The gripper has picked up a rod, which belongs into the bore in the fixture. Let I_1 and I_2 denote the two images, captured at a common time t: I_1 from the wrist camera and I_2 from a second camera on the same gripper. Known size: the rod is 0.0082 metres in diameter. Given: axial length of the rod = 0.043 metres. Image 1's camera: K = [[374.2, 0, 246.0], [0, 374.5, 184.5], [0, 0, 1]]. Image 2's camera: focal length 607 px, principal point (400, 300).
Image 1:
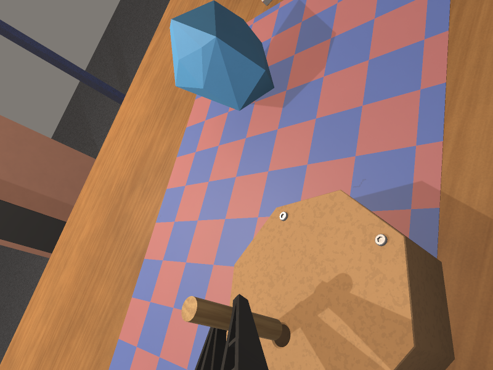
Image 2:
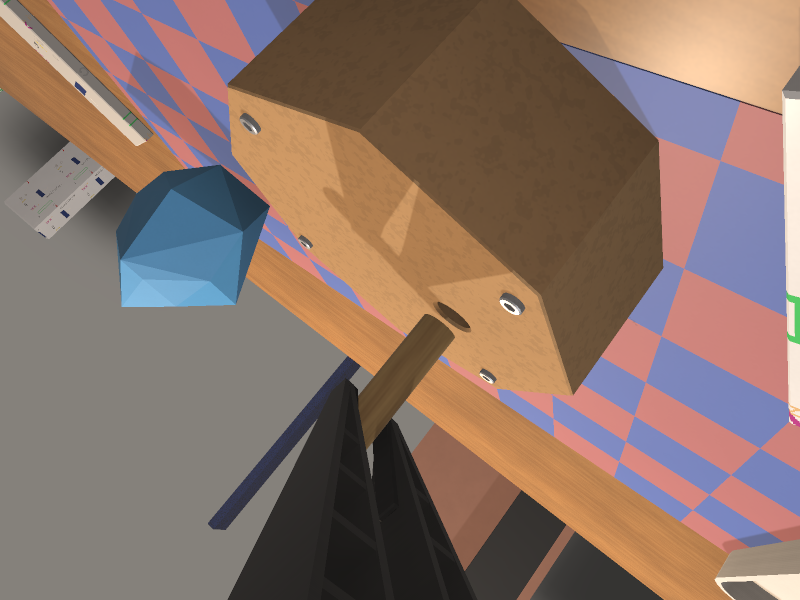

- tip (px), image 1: (274, 329)
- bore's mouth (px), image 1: (280, 335)
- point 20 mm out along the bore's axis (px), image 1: (246, 327)
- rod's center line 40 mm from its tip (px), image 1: (197, 310)
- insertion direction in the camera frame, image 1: [0.69, 0.39, 0.60]
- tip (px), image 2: (439, 326)
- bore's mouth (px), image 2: (451, 317)
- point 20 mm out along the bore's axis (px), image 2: (392, 391)
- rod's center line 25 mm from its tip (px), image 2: (365, 419)
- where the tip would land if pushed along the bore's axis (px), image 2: (447, 316)
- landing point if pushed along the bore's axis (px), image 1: (278, 330)
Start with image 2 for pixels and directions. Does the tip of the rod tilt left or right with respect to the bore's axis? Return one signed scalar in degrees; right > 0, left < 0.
0
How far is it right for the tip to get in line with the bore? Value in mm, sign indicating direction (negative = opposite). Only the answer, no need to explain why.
+1
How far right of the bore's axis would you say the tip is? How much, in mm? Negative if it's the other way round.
-1
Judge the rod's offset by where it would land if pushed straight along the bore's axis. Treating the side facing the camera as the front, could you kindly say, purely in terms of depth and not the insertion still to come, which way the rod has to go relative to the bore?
Toward the front
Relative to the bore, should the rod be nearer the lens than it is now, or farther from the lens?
Nearer
